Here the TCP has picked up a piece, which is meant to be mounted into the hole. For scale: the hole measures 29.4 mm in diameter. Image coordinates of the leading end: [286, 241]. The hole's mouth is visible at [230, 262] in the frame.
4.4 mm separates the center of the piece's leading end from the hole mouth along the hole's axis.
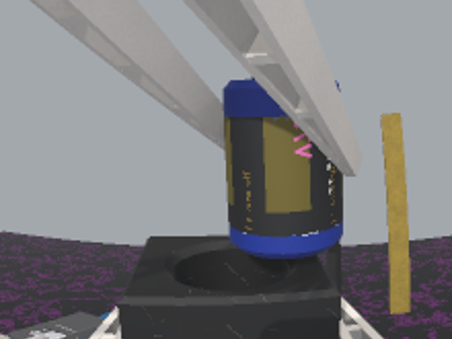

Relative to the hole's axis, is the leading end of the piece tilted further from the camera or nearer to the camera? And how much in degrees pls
Nearer, 1°
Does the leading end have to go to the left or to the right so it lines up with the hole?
Left
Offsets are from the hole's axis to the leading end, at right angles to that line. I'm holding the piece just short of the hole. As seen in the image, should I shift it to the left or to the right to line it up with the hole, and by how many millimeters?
To the left, 14.0 mm
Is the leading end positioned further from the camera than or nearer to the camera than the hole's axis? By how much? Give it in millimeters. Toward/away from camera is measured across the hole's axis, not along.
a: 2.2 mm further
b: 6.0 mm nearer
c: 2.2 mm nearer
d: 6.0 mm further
a
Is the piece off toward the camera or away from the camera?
away from the camera
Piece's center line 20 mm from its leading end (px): [284, 164]
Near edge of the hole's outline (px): [227, 287]
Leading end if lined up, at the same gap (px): [230, 246]
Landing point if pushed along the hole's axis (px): [286, 257]
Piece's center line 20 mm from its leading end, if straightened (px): [285, 164]
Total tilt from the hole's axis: 1°
